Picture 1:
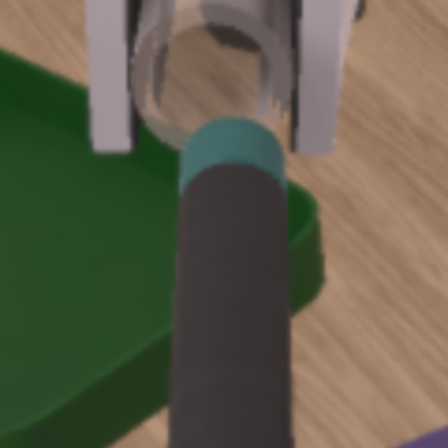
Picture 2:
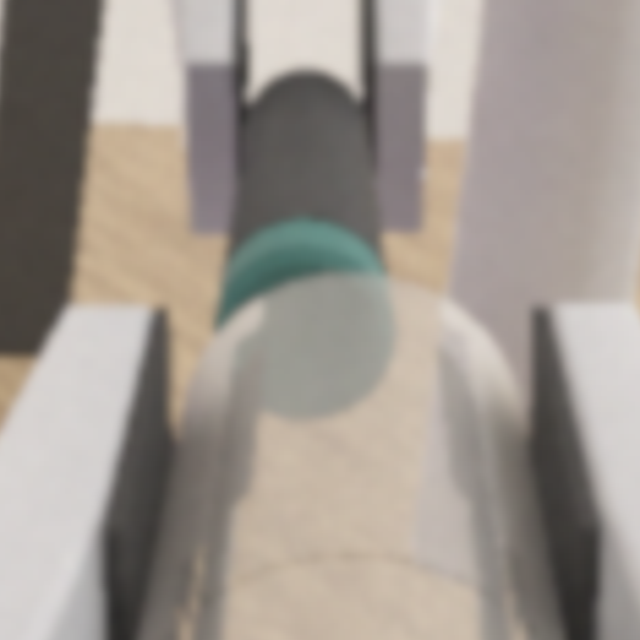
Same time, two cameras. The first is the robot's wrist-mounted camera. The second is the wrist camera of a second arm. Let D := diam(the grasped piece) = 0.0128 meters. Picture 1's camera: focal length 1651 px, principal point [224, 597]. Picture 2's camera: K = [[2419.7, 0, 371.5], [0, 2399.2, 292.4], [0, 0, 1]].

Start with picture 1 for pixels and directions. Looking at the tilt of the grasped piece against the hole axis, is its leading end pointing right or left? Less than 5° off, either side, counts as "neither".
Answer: neither
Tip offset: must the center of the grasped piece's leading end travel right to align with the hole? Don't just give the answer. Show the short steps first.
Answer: Leading end at [233, 159], hole at [211, 83]
Gap along the axis ≈ 19.8 mm
Pushed straight in, it lands at [236, 88]
Its miss has a component of 25.4 px right
Scale that way ≈ 7.63 px/mm
Offset = 25.4 / 7.63 = 3.3 mm
=> No
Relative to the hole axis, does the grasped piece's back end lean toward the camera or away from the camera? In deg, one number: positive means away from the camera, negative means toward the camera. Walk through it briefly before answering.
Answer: If it were straight, the grasped piece would be seen about 27° from end-on
It's seen about 32° from end-on
Its back end leans 32 - 27 = 5° away from the camera, so its leading end points toward the camera
=> 5
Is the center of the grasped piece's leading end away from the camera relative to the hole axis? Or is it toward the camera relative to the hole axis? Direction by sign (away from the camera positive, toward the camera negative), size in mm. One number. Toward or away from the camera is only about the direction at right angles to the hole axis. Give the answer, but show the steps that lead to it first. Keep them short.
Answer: Picture 1: leading end at [233, 159], hole at [211, 83]
Picture 2: leading end at [304, 337], hole at [351, 434]
Let g be the gap along the axis, d the offset away from picture 1's camera, and s the offset to the right in picture 1
s ≈ 3.3 mm
In picture 1 it looks 8.7 mm out along the axis: 0.42 g + 0.91 d - 0.02 s = 8.7
In picture 2 it looks 6.8 mm out along the axis: 0.38 g - 0.93 d - 0.05 s = 6.8
Solving: g = 19.7 mm, d = 0.6 mm
=> 0.6
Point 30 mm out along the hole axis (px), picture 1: [203, 194]
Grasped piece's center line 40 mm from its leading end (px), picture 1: [231, 368]
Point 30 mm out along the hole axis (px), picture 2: [351, 282]
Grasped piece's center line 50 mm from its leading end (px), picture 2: [305, 199]
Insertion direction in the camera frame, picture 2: [0.01, 0.32, -0.95]
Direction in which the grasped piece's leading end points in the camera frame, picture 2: [0.03, 0.23, -0.97]
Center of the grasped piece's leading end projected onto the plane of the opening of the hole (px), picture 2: [298, 444]
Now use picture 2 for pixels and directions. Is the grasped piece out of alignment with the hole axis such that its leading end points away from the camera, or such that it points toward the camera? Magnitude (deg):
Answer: Toward, 5°
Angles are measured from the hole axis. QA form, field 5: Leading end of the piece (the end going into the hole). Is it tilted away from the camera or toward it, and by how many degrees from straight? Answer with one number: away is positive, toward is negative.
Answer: -5°
